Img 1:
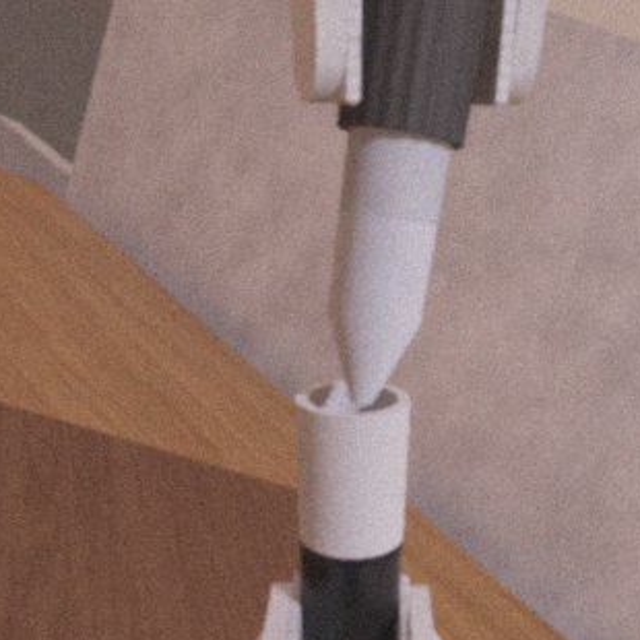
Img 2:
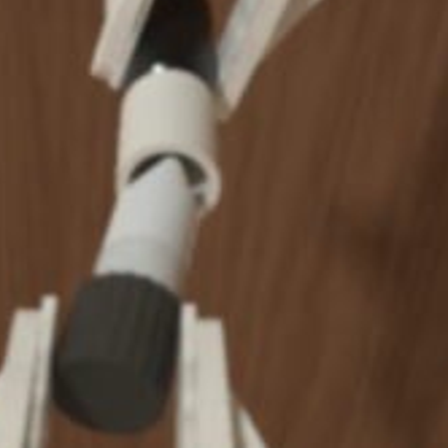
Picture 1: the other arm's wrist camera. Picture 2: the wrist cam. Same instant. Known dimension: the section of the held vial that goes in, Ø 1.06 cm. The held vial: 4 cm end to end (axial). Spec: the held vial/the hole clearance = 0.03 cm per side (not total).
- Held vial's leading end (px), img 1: [360, 402]
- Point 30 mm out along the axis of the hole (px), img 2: [165, 339]
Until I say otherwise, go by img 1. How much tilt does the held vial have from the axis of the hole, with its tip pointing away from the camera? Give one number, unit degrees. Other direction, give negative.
-8
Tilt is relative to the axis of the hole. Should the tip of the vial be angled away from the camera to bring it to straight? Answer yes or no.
yes
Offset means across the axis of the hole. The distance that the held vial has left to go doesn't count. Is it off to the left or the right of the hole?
right
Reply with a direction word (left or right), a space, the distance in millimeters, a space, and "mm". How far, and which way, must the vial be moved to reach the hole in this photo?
left 1.0 mm
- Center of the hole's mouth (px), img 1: [352, 397]
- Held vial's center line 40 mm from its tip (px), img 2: [105, 398]
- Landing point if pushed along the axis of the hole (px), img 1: [360, 407]
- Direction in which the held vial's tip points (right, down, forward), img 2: [0.20, -0.76, 0.61]
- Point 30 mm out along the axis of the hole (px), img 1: [356, 104]
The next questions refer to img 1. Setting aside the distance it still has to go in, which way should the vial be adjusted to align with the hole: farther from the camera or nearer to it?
Farther
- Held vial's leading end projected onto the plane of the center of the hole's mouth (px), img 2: [172, 162]
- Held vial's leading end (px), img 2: [172, 165]
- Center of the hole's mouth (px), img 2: [168, 187]
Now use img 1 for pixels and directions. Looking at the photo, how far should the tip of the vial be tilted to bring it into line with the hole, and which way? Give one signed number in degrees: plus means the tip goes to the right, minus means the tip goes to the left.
8°
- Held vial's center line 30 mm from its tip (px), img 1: [405, 103]
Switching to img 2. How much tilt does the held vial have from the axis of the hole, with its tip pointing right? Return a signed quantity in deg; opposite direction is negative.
10
